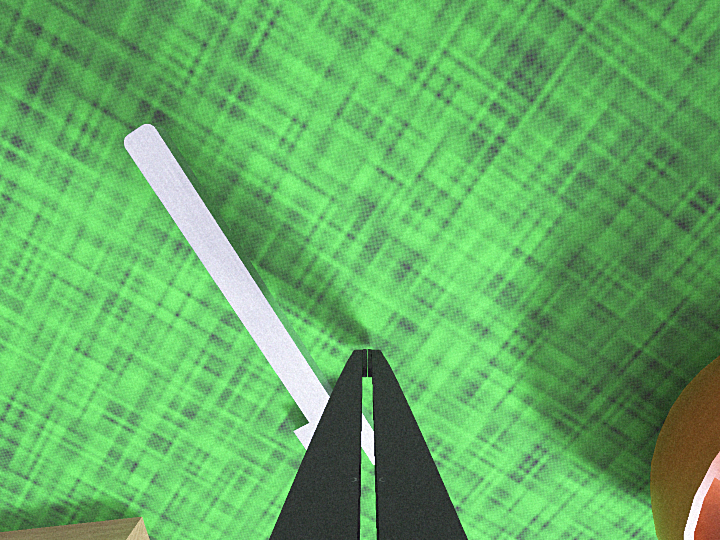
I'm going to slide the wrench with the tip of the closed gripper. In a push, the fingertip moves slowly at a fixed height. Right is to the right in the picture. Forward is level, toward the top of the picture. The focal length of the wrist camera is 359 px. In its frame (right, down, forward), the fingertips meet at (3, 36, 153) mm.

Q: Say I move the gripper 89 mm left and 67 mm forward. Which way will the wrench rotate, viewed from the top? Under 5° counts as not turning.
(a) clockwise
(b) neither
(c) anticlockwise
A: c
